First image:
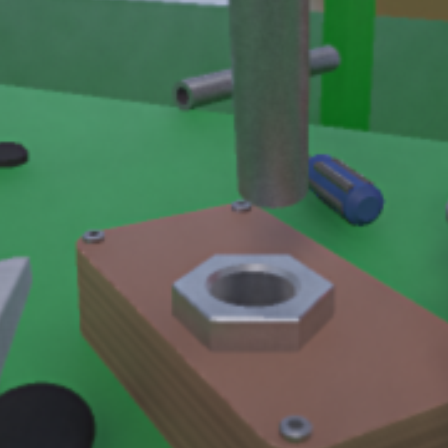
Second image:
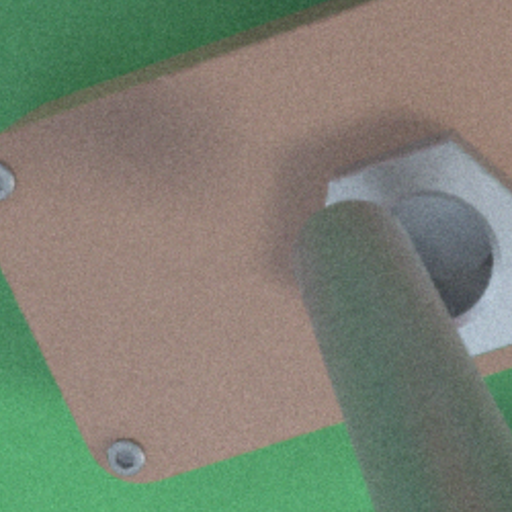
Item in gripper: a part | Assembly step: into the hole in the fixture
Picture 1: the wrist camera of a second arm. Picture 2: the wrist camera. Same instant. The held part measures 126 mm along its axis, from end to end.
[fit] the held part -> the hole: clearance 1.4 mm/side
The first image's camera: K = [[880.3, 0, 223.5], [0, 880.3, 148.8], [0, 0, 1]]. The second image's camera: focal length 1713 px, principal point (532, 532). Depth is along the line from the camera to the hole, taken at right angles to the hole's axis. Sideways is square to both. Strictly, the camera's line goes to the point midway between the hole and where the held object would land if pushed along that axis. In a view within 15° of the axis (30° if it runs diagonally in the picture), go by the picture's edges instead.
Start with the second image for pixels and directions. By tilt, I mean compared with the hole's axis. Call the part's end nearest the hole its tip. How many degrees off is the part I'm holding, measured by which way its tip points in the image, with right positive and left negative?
-16°
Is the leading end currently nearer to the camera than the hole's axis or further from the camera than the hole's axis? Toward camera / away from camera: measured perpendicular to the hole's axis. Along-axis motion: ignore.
nearer
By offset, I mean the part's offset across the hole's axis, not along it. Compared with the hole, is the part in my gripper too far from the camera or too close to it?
It's too close to the camera.
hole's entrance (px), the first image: (253, 284)
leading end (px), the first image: (273, 186)
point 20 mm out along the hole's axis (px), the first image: (253, 197)
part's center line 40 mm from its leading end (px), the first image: (269, 19)
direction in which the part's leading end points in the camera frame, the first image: [0.05, 0.83, 0.55]
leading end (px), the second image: (351, 257)
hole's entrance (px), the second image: (427, 263)
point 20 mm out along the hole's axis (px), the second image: (415, 305)
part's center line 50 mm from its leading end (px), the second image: (425, 428)
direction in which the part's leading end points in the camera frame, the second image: [-0.24, -0.49, 0.84]
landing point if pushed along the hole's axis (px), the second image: (368, 220)
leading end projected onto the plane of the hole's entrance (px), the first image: (271, 266)
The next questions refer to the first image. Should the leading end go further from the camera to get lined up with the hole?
no
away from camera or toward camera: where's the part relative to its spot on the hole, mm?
away from camera, 9.3 mm
